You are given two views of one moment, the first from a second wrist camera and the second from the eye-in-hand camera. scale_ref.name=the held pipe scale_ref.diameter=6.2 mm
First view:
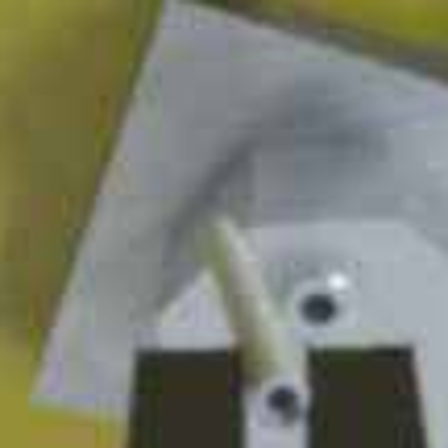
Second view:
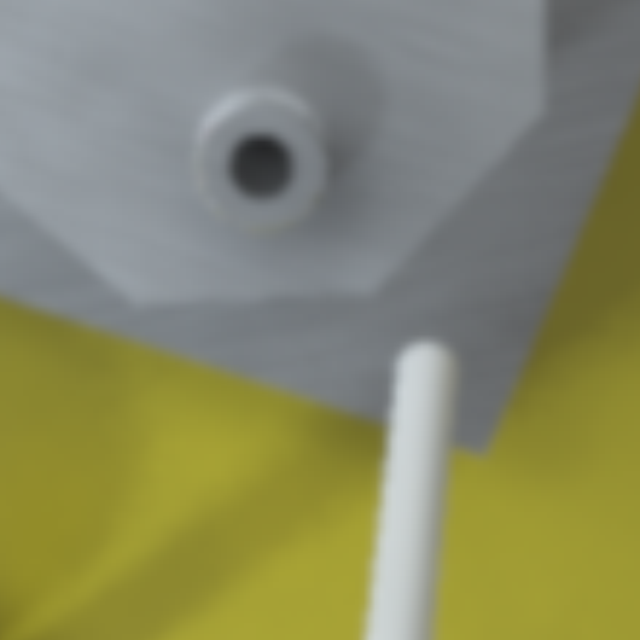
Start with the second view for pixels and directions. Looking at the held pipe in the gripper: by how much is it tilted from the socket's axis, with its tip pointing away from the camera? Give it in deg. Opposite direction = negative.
-20

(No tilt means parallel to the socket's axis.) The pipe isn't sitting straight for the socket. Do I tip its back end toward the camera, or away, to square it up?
Toward

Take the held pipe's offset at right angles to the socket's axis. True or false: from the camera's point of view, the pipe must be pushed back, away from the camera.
False

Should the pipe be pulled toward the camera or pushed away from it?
pulled

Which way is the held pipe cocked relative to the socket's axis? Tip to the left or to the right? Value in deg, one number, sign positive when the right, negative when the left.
6

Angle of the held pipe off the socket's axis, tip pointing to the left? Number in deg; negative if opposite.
-6
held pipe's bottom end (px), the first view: (218, 233)
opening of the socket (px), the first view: (318, 309)
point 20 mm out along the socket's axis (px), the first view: (323, 378)
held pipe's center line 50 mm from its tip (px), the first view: (247, 309)
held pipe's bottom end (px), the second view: (428, 366)
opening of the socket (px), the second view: (261, 167)
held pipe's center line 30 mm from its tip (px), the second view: (406, 576)
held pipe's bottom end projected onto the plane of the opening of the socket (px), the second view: (426, 347)
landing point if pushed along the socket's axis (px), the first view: (219, 216)

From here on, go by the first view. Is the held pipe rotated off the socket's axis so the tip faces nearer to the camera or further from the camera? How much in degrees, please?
further, 20 degrees
